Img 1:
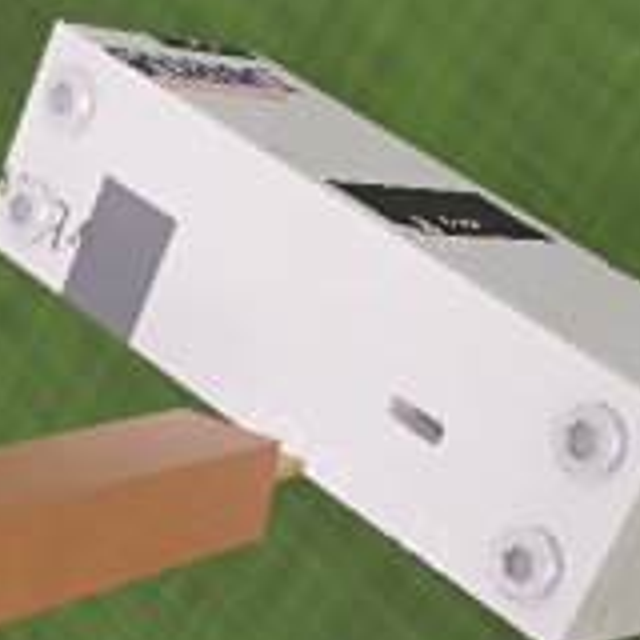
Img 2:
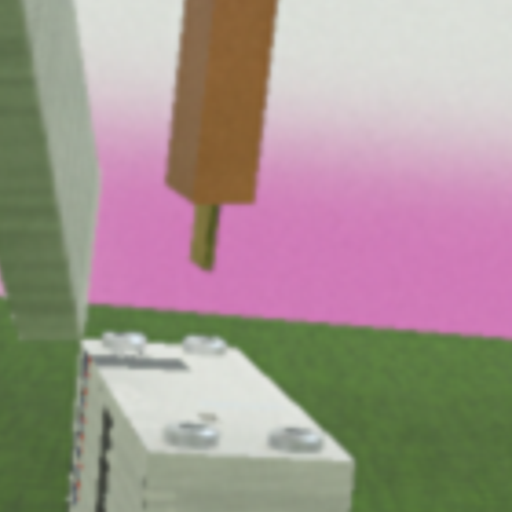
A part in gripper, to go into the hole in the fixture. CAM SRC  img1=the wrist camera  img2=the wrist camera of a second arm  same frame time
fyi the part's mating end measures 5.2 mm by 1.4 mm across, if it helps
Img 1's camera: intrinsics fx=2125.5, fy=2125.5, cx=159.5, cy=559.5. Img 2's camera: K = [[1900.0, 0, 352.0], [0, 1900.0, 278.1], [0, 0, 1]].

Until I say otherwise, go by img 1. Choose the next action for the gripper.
Swing the part's rear end 5° toward the top of the picture and 8° away from the viewer, pivoting on its tip. Turn it 14° clockwise, as seen from its rear end. Move the part 2.3 mm toward the top of the picture and 1.1 mm toward the viewer. Then guide it straight in.
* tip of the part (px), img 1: [278, 457]
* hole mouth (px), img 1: [415, 420]
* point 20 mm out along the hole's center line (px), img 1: [270, 429]
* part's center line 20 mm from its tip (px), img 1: [138, 494]
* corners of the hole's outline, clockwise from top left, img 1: [394, 392], [446, 427], [435, 448], [384, 413]
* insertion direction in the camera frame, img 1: [0.65, -0.08, 0.75]
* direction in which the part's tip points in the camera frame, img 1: [0.54, -0.17, 0.82]
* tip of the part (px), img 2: [201, 265]
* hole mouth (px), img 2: [208, 417]
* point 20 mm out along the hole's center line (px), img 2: [223, 248]
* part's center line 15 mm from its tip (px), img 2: [215, 139]
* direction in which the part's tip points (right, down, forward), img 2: [-0.13, 0.96, 0.26]
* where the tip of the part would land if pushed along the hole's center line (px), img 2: [188, 416]
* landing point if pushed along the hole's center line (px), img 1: [406, 447]
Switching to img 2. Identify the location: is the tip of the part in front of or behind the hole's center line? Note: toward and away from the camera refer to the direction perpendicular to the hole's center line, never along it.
in front
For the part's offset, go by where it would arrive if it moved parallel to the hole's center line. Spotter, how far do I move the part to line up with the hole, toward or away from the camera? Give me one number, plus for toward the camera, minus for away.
-0.8 mm
